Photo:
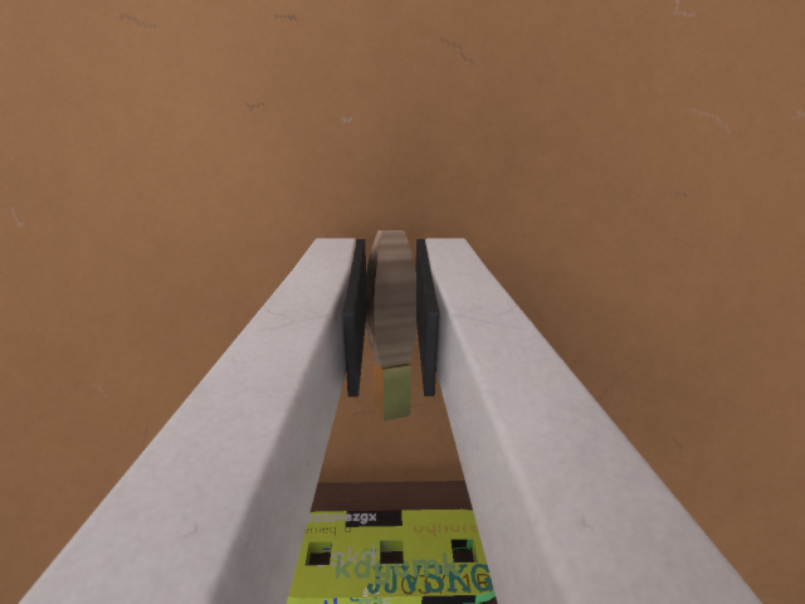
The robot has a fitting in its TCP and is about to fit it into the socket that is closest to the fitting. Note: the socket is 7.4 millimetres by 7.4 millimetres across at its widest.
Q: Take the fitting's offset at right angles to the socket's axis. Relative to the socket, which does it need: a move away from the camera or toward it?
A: toward
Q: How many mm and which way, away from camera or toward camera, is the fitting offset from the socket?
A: 2 mm away from the camera.
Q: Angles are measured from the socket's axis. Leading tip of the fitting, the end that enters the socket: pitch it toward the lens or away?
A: Away
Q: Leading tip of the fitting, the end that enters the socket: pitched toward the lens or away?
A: Toward the lens
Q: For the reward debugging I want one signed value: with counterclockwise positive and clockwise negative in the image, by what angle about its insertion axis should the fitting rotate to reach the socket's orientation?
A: -23°
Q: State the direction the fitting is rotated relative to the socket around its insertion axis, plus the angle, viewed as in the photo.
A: counterclockwise, 23°
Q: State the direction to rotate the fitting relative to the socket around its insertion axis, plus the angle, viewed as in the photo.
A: clockwise, 23°
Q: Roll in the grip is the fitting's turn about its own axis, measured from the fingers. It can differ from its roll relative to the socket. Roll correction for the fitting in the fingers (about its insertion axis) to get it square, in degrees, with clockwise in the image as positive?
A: 23°
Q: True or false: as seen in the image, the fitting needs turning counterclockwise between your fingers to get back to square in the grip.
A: False
